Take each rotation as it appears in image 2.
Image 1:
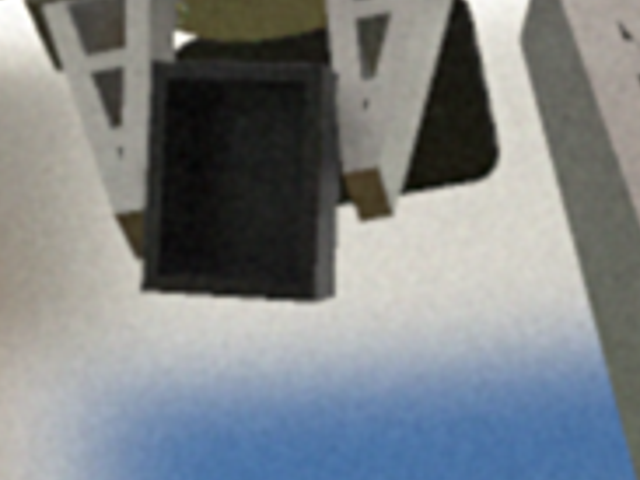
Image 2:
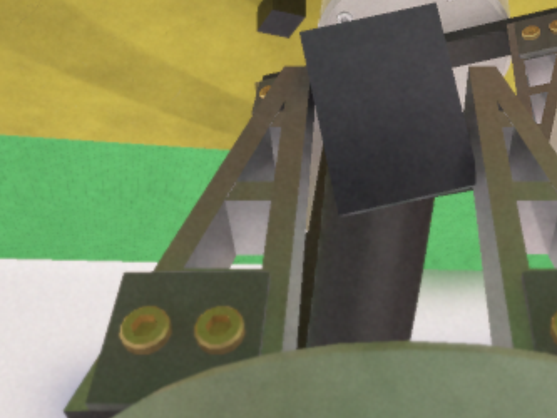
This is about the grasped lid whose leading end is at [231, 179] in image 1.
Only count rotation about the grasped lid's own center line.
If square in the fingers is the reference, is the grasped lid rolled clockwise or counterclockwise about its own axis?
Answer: counterclockwise
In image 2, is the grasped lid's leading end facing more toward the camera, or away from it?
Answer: away
